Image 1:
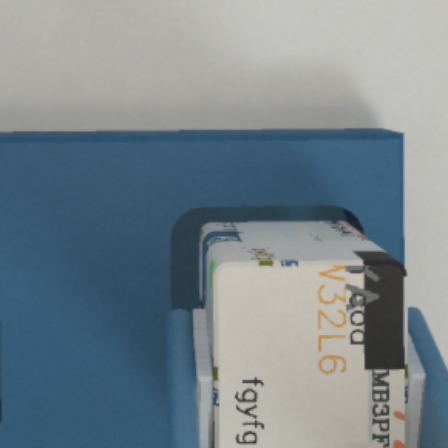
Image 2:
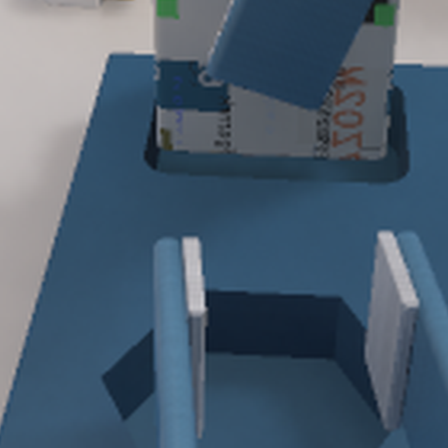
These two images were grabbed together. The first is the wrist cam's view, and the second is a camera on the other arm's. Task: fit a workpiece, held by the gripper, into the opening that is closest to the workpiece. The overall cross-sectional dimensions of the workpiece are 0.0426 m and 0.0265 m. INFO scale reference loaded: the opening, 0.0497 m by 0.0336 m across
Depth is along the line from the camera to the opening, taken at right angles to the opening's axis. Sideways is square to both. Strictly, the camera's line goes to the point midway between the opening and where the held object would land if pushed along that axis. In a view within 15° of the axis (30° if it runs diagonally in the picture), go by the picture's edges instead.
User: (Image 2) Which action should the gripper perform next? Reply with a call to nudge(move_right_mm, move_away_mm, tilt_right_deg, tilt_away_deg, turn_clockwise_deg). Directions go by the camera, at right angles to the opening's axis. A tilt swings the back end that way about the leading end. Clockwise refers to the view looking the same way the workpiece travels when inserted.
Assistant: nudge(1.1, -1.3, 0, 0, 0)
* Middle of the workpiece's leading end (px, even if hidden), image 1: [276, 344]
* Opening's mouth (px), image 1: [268, 349]
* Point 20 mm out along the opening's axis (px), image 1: [284, 385]
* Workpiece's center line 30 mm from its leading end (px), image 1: [304, 401]
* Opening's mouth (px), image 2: [279, 124]
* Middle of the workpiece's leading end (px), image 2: [273, 115]
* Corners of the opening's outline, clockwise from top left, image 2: [162, 71], [402, 80], [411, 184], [139, 172]
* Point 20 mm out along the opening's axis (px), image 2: [282, 37]
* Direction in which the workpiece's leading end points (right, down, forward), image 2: [0.04, 0.87, 0.49]
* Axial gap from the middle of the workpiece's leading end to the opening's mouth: 1 mm
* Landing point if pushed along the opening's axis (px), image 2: [273, 120]
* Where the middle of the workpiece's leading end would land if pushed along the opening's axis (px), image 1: [275, 342]

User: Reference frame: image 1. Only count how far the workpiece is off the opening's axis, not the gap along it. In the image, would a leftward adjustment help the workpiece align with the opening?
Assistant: Yes

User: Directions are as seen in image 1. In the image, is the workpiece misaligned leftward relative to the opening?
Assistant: No
